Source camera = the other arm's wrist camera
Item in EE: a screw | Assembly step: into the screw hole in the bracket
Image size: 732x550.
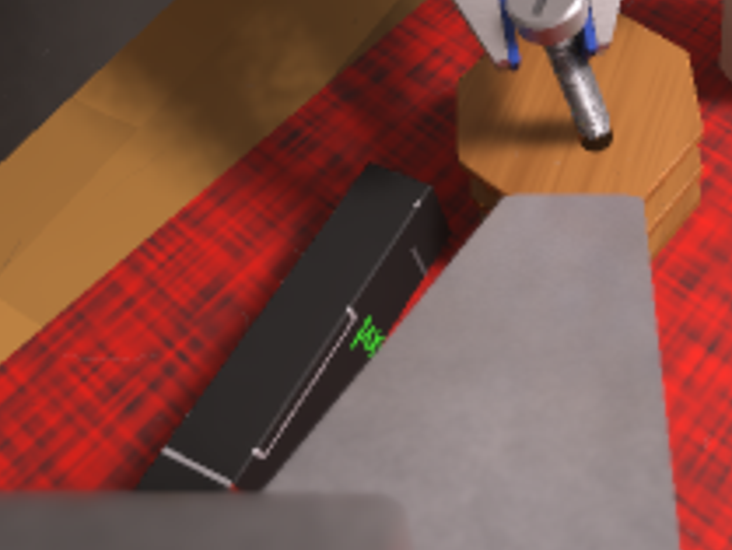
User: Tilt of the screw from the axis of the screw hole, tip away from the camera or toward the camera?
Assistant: away

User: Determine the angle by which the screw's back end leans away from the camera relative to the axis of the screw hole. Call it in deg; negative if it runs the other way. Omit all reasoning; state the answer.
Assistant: -3

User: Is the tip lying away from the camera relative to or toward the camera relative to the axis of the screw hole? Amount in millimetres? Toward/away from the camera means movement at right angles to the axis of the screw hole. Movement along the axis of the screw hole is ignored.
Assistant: away, 1.3 mm

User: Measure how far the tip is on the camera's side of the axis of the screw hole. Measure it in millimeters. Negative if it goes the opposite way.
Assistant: -1.3

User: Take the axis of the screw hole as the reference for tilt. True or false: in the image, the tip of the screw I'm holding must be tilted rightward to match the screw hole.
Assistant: False

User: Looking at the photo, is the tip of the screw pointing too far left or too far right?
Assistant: It's pointing too far right.

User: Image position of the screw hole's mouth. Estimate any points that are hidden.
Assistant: [596, 137]

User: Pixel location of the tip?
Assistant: [594, 124]

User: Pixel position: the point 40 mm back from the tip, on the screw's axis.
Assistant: [556, 27]

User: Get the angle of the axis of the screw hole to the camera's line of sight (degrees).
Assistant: 33 degrees

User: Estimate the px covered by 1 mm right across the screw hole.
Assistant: 4.2

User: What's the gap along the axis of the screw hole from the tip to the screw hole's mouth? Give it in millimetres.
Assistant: 3.5 mm

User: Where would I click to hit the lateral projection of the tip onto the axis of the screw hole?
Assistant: [594, 129]

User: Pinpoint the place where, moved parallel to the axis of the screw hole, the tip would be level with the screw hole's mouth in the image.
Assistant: [595, 132]

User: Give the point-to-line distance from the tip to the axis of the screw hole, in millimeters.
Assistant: 1.3 mm
